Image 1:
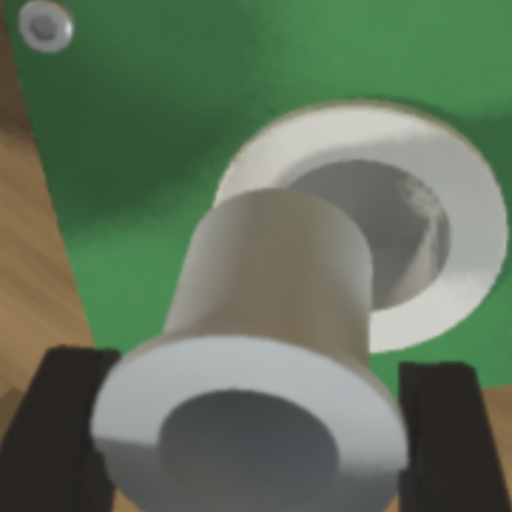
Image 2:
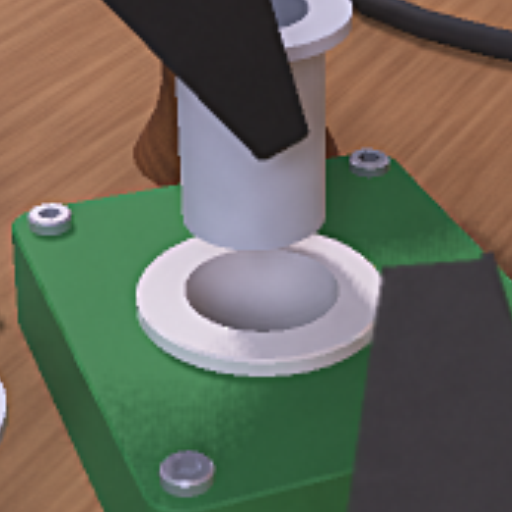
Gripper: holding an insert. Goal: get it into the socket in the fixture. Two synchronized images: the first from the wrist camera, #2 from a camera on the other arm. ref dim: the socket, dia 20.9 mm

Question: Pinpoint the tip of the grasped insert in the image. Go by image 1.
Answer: [280, 264]
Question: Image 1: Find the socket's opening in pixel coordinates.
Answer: [359, 239]
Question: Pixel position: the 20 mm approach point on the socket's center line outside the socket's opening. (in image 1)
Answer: [353, 339]
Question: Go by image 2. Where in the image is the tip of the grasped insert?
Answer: [254, 213]
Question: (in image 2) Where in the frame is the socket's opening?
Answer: [261, 288]
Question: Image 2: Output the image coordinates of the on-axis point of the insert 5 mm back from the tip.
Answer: [253, 181]
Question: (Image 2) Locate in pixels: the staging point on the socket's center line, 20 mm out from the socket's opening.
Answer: [263, 158]
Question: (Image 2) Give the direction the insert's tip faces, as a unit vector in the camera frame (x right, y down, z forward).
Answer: [0.00, 0.88, 0.47]
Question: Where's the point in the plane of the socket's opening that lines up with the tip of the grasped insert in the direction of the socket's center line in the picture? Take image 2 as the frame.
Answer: [254, 256]
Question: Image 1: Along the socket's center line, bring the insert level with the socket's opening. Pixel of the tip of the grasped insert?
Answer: [285, 232]
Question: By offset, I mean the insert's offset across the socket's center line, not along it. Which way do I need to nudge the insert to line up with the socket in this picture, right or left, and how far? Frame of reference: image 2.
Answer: Right, 1.1 mm
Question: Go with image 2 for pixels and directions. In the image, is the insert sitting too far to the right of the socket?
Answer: No
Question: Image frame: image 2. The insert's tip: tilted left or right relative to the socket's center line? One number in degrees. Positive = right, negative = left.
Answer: 2
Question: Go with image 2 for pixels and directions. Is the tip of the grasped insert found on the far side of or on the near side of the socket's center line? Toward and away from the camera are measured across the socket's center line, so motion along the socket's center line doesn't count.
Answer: Far side
